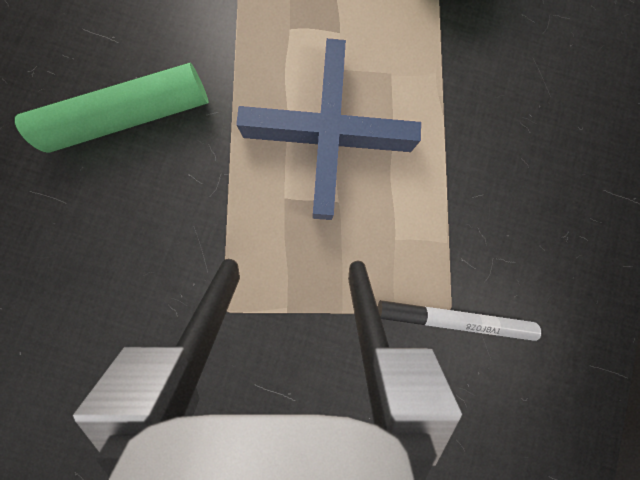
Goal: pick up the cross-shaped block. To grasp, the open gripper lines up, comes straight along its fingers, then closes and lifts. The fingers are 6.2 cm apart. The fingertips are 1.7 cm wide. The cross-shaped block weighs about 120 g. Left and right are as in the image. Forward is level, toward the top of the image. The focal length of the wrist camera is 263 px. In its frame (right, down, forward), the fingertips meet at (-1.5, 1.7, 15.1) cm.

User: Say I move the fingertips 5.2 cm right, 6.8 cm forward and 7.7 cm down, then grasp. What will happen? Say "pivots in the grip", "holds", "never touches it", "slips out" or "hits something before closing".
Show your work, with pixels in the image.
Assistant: Open fingertips: (324, 192) and (393, 193)
Their height above the table: 1.6 cm
Way in: a finger hits the cross-shaped block at (319, 204).
Answer: hits something before closing

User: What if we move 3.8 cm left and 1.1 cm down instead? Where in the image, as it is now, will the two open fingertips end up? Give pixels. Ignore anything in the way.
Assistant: (181, 269) and (284, 270)

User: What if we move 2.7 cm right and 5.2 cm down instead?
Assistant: (293, 269) and (373, 270)
